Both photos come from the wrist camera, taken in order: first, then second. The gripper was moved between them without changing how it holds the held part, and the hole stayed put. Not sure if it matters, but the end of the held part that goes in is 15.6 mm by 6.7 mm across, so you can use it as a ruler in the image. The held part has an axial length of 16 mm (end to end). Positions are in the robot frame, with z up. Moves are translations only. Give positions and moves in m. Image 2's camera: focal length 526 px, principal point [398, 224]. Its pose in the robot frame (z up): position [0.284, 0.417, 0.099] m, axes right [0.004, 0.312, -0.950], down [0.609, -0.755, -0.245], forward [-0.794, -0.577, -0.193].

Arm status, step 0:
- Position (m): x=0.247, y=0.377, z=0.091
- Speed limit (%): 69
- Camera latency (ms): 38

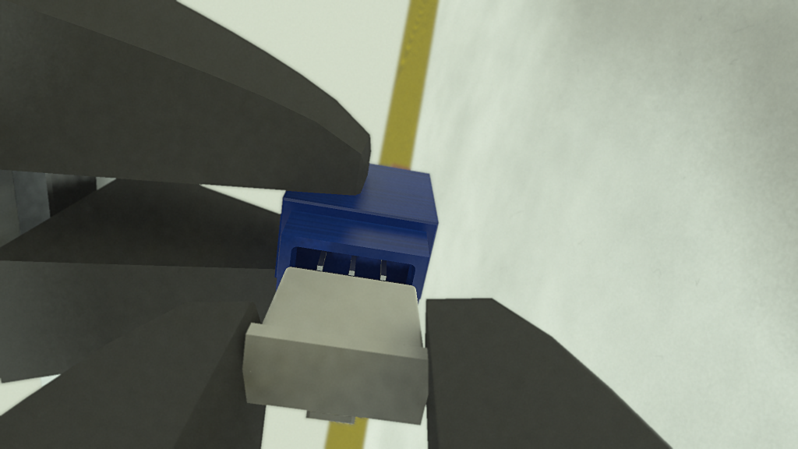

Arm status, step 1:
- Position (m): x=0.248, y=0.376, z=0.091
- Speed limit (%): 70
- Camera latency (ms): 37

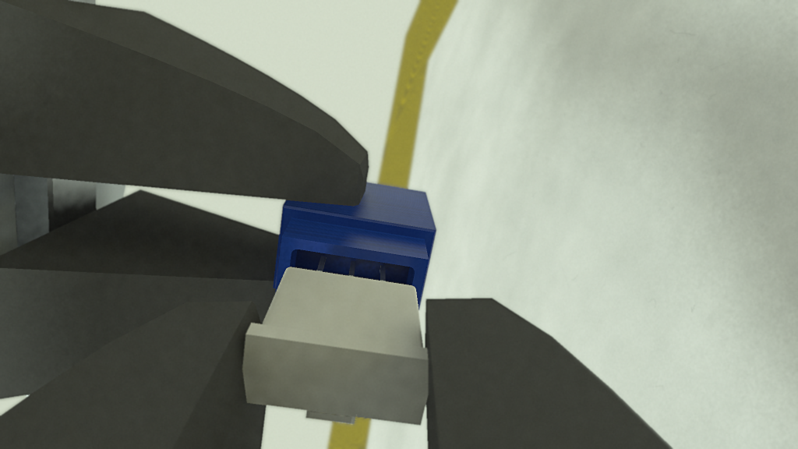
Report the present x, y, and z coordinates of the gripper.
x=0.248, y=0.376, z=0.091

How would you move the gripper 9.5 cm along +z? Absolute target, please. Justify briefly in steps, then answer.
Now at x=0.248, y=0.376, z=0.091
Move by x=0.000, y=0.000, z=0.095
x: 0.248 + 0.000 = 0.248
y: 0.376 + 0.000 = 0.376
z: 0.091 + 0.095 = 0.186
Final answer: x=0.248, y=0.376, z=0.186
